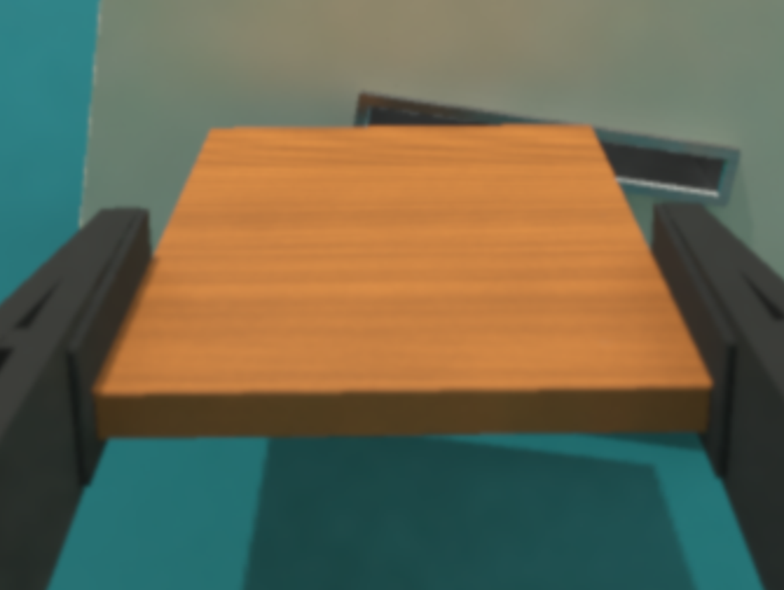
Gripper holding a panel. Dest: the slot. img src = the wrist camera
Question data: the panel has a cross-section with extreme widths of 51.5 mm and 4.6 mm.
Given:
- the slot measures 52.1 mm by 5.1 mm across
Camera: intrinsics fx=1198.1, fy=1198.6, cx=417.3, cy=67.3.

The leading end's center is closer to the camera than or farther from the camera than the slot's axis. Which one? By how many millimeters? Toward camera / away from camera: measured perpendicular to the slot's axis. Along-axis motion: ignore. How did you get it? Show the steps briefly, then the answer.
Leading end at [401, 142], slot at [546, 151]
Gap along the axis ≈ 7.7 mm
Pushed straight in, it lands at [401, 123]
Its miss has a component of 52.6 px closer to the camera
Scale that way ≈ 6.56 px/mm
Offset = 52.6 / 6.56 = 8.0 mm
Answer: 8.0 mm closer
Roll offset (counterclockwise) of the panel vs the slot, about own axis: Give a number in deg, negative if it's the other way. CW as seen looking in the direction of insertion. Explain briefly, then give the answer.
Across its leading end, its midline runs from [212, 143] to [589, 140]
Matched to the slot, that would run from [213, 114] to [585, 169]
So it's rolled about 9° counterclockwise
Answer: 9
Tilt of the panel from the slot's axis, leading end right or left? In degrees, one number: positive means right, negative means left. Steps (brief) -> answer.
Leading end at [401, 142]
50 mm back along its center line: [402, 318]
If it were straight, that would be at [402, 318]
The difference has a component of 0.0 px left
At about 10.32 px/mm, that's 0.0 / 10.32 = 0.0 mm
Its back end leans asin(0.0 / 50) = 0° that way
Answer: 0
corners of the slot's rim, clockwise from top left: [370, 107], [725, 160], [717, 193], [365, 141]
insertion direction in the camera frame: [-0.02, -0.28, 0.96]
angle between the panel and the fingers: 0°
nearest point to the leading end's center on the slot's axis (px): [553, 170]
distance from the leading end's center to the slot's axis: 21.4 mm
